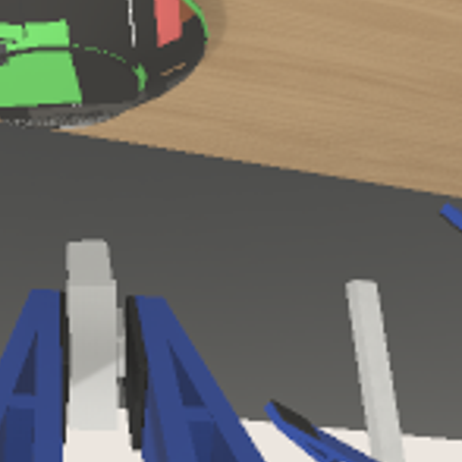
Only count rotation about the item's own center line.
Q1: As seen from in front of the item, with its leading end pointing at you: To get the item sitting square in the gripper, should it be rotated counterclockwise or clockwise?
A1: counterclockwise
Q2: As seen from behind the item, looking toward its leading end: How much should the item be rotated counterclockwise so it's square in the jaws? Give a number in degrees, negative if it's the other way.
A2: -4.3
